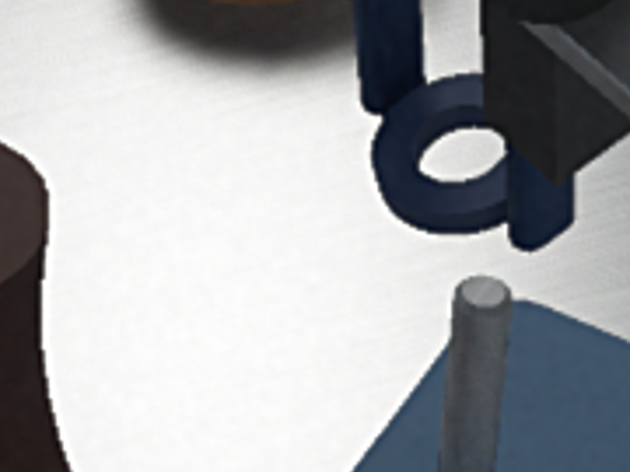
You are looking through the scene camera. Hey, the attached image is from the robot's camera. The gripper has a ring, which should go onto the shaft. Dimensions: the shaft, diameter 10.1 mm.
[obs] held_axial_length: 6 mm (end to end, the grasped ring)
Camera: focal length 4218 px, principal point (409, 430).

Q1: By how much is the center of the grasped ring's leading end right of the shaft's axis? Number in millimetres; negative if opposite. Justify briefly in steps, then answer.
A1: Leading end at (467, 166), shaft at (483, 290)
Gap along the axis ≈ 26.3 mm
Pushed straight on, it lands at (456, 279)
Its miss has a component of 28.0 px left
Scale that way ≈ 6.03 px/mm
Offset = 28.0 / 6.03 = 4.6 mm
=> -4.6

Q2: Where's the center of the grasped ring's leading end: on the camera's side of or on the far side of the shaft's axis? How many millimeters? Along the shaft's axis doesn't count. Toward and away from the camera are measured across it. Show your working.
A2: Leading end at (467, 166), shaft at (483, 290)
Gap along the axis ≈ 26.3 mm
Pushed straight on, it lands at (456, 279)
Its miss has a component of 9.0 px away from the camera
Scale that way ≈ 4.32 px/mm
Offset = 9.0 / 4.32 = 2.1 mm
=> Far side, 2.1 mm

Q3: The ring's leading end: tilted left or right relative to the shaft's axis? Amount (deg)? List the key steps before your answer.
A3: Leading end at (467, 166)
10 mm back along its center line: (455, 126)
If it were straight, that would be at (471, 121)
The difference has a component of 15.5 px left
At about 6.26 px/mm, that's 15.5 / 6.26 = 2.5 mm
Its tail end leans asin(2.5 / 10) = 14° that way, so its leading end points right
=> Right, 14°

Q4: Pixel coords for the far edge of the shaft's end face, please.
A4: (485, 275)

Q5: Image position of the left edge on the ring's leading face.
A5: (377, 171)

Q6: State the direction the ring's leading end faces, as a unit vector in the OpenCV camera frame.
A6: [0.20, 0.59, 0.78]
